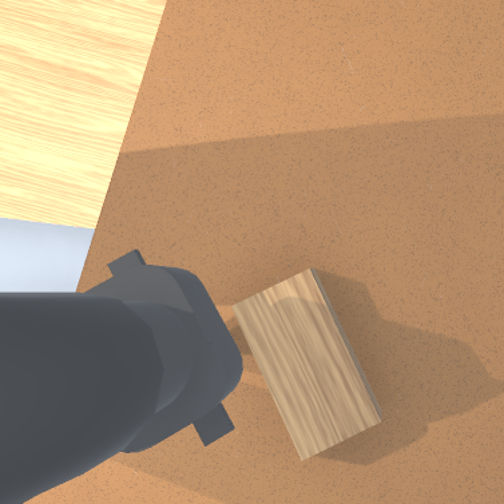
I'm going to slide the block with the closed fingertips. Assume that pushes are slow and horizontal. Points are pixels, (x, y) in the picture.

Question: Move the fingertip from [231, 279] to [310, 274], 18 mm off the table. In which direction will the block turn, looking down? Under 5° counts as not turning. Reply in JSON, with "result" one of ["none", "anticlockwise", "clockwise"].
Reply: {"result": "clockwise"}
